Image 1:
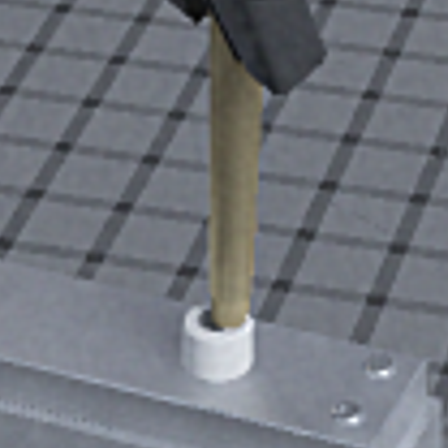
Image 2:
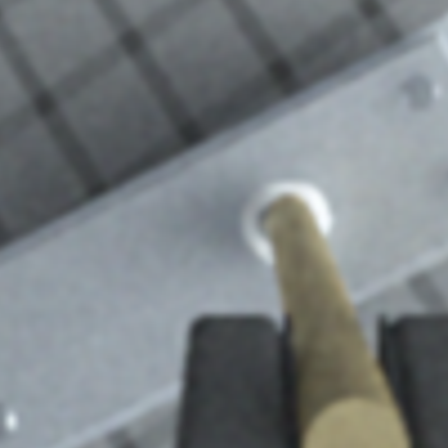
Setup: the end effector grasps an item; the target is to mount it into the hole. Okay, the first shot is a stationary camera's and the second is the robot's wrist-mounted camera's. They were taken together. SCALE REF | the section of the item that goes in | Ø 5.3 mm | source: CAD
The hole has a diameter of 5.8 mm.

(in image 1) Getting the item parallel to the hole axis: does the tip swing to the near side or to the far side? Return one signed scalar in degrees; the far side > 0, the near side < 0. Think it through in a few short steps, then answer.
Tip at (229, 315)
30 mm back along its center line: (233, 172)
If it were straight, that would be at (229, 133)
The difference has a component of 31.7 px to the near side
At about 3.85 px/mm, that's 31.7 / 3.85 = 8.2 mm
Its back end leans asin(8.2 / 30) = 16° that way, so its tip points to the far side
So: -16
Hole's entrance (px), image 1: (217, 319)
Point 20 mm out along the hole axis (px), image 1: (216, 200)
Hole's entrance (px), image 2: (280, 224)
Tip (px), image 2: (289, 213)
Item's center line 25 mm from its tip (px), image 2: (304, 267)
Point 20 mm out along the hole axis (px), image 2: (251, 236)
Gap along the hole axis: 0.8 mm
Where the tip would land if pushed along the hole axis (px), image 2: (290, 213)
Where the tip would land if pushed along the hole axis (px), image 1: (229, 320)
